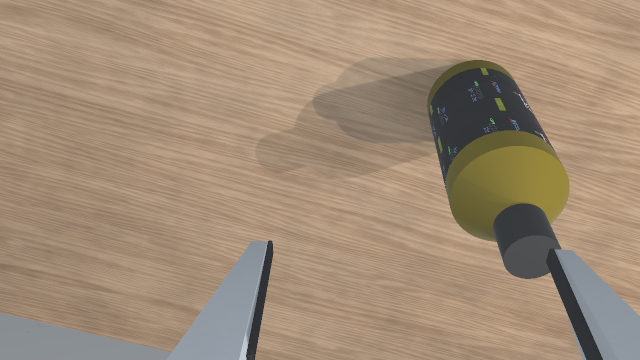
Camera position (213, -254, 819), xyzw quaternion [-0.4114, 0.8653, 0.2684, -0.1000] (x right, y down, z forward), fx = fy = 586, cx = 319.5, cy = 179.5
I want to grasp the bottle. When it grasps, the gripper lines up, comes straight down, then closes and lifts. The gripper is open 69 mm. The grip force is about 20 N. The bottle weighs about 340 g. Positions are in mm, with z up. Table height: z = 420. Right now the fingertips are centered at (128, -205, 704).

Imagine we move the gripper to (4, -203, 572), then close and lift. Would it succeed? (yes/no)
yes

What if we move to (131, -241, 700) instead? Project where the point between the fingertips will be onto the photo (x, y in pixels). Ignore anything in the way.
(527, 159)

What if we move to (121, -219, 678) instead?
(455, 183)
